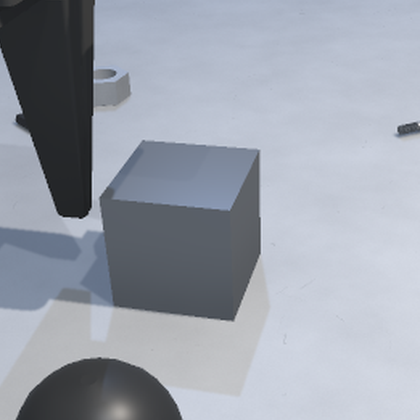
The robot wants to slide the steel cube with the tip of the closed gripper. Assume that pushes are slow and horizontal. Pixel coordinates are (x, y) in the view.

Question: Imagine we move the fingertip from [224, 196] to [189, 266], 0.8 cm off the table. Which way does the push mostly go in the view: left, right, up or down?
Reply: down

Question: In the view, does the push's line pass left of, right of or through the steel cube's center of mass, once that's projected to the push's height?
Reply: Through it

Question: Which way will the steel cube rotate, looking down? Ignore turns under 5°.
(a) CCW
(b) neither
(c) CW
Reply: b
